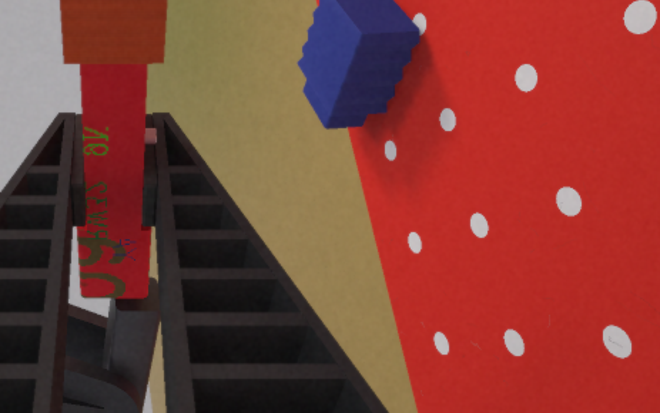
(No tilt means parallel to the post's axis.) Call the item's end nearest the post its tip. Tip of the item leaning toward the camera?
No
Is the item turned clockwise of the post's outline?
Yes.
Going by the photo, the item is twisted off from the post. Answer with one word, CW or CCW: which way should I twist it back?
CCW
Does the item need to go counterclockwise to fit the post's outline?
Yes
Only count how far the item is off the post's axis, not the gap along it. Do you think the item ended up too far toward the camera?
No
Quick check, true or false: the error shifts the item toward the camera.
False
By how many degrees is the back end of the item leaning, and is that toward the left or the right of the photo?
4.4°, toward the left.
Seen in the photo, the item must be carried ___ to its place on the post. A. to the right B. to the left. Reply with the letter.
A
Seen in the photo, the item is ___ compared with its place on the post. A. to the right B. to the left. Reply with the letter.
B
